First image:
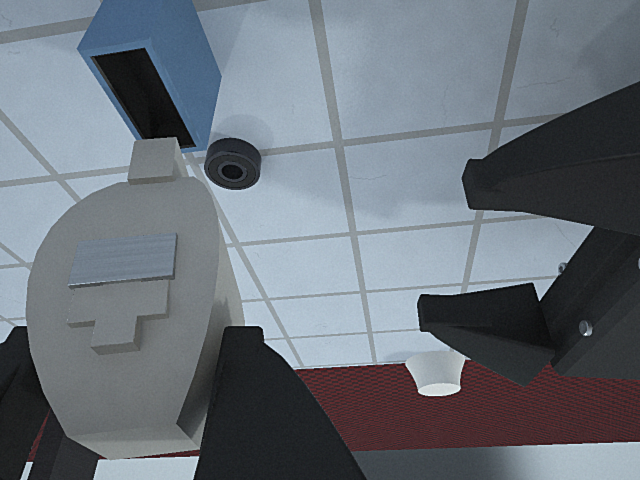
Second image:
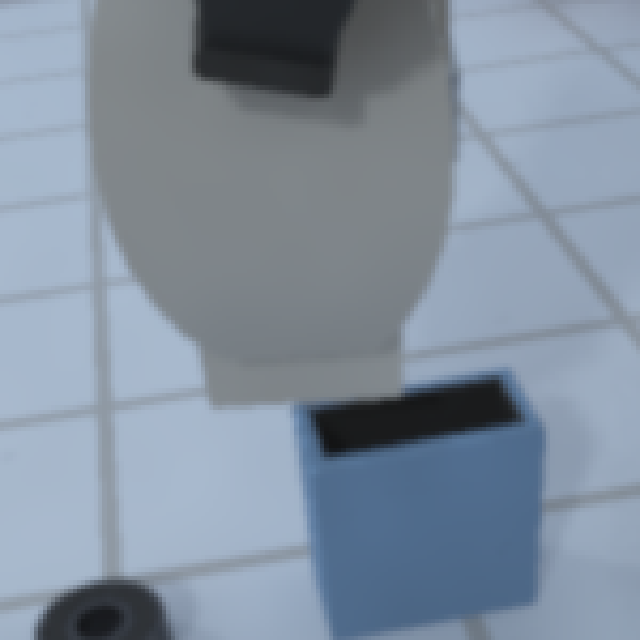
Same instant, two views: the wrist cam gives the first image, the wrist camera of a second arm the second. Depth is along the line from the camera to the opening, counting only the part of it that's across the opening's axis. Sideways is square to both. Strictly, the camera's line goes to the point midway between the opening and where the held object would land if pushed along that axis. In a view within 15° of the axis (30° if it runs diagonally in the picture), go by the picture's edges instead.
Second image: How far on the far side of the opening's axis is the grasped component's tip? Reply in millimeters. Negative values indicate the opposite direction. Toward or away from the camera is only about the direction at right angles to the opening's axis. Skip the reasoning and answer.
-3.2
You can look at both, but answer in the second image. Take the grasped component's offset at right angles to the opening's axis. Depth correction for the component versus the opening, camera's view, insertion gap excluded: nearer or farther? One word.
farther
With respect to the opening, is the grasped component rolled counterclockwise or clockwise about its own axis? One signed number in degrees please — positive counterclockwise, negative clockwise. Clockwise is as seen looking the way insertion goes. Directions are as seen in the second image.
-10
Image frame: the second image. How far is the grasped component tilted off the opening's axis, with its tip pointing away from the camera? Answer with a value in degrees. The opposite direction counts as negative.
+7
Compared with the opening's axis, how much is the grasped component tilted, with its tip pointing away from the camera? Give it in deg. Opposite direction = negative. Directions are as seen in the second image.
+7
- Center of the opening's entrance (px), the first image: (148, 106)
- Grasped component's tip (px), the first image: (170, 175)
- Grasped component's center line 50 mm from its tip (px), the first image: (149, 359)
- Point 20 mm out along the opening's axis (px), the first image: (128, 164)
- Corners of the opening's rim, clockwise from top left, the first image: (93, 58), (143, 50), (193, 145), (151, 151)
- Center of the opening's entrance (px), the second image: (415, 415)
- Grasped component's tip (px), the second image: (306, 380)
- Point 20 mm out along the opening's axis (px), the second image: (410, 285)
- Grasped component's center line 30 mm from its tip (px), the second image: (284, 171)
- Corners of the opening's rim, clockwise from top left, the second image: (311, 409), (497, 376), (523, 421), (326, 456)
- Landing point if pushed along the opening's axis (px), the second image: (312, 436)
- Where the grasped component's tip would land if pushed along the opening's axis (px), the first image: (176, 150)
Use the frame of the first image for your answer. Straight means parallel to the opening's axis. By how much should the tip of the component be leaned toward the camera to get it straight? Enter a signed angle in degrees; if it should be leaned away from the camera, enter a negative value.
4°
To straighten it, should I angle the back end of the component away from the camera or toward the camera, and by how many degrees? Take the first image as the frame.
Away from the camera, 4 degrees
